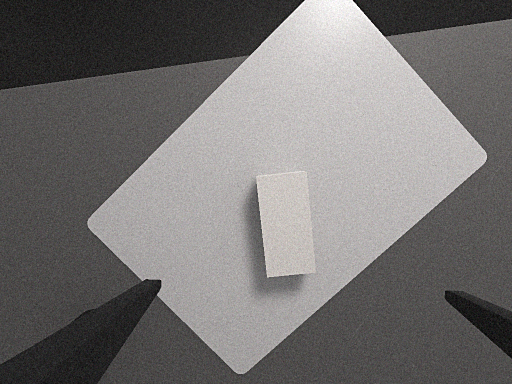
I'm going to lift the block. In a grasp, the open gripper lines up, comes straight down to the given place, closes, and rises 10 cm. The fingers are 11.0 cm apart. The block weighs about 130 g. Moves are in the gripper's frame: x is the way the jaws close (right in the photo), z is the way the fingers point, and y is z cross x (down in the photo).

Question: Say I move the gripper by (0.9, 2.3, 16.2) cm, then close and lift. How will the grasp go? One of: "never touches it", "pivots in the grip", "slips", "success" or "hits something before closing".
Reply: success

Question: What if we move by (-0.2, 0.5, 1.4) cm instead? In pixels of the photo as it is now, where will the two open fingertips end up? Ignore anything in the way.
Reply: (168, 280) and (415, 289)
